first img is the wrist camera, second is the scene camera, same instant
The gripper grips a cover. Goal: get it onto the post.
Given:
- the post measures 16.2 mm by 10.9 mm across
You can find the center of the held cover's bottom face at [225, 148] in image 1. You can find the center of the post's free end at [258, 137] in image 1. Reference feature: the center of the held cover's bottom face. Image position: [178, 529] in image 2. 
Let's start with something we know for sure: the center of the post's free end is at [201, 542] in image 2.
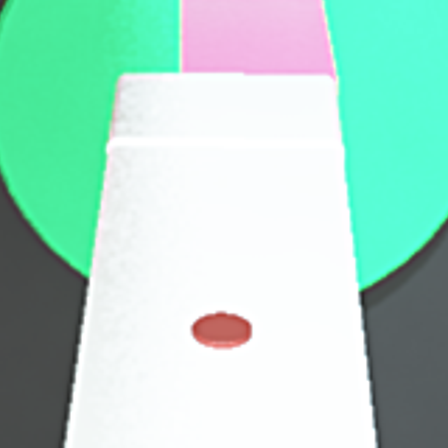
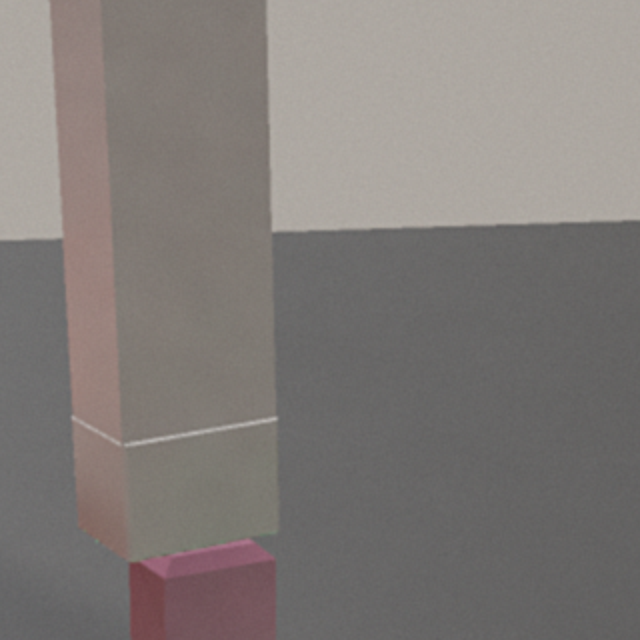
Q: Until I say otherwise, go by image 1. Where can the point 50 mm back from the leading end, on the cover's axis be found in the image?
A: [221, 428]
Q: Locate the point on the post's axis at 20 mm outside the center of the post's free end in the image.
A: [266, 229]
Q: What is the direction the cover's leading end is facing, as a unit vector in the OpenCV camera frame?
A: [0.03, -0.42, 0.91]
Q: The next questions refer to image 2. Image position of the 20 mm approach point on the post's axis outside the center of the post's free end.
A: [200, 395]
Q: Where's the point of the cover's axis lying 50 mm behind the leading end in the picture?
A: [162, 144]
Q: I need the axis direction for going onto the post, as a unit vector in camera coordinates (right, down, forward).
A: [0.02, 0.95, 0.30]
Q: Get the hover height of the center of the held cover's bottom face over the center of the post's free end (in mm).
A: 2.3 mm
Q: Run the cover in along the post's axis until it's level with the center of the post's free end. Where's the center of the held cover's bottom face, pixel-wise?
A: [178, 546]
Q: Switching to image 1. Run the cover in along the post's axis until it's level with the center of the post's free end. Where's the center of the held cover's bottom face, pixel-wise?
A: [224, 138]
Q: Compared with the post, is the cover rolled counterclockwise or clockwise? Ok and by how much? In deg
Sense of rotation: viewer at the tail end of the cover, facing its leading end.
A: 0 degrees
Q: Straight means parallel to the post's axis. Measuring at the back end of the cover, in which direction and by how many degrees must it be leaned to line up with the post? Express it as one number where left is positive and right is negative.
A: -2°
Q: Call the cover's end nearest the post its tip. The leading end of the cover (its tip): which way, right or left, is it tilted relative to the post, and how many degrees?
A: Right, 2°
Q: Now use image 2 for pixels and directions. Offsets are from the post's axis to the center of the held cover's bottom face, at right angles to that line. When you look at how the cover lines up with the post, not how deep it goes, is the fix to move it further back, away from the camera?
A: Yes
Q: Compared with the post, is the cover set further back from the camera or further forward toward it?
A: Further forward
